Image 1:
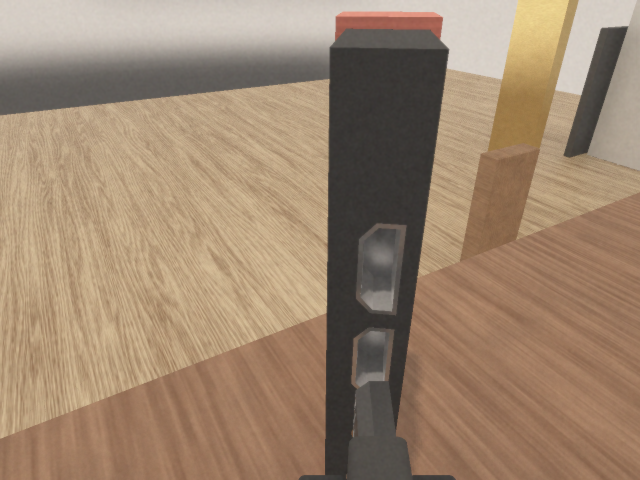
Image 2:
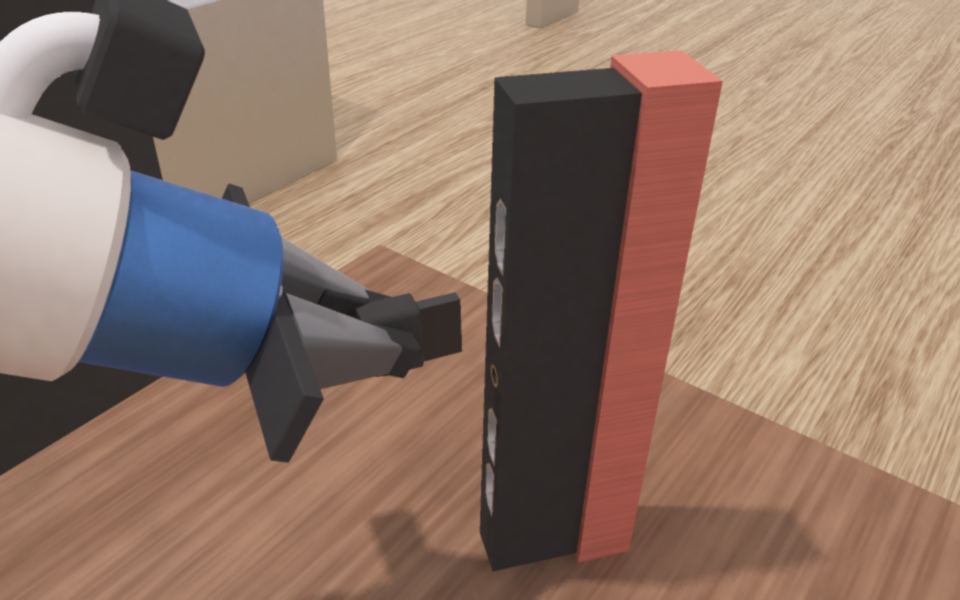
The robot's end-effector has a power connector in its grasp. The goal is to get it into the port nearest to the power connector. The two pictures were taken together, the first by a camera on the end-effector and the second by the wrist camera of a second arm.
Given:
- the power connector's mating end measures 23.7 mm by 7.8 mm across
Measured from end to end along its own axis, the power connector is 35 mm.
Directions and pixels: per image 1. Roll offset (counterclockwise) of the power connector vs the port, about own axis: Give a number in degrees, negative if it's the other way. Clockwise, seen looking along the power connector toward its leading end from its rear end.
0

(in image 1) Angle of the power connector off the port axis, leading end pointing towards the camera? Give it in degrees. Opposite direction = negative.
2

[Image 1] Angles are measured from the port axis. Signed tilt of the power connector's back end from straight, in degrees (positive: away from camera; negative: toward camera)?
+2°

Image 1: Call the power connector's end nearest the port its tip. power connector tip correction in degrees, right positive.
6

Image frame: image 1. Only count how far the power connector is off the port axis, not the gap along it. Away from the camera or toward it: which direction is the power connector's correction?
Toward the camera.

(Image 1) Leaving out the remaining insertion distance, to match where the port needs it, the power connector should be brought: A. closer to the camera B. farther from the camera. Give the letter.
A

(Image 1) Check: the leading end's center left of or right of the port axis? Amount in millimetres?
0.0 mm
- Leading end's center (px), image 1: (369, 411)
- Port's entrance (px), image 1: (371, 363)
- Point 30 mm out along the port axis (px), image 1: (367, 463)
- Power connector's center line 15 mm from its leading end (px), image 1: (374, 468)
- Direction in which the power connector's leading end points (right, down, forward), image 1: [0.02, -0.54, 0.84]
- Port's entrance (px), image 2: (497, 309)
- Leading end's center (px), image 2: (457, 319)
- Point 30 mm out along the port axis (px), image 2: (415, 321)
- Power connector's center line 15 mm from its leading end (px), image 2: (418, 329)
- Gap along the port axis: 14.5 mm
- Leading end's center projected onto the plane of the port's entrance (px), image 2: (496, 314)
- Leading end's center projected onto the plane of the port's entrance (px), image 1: (371, 368)
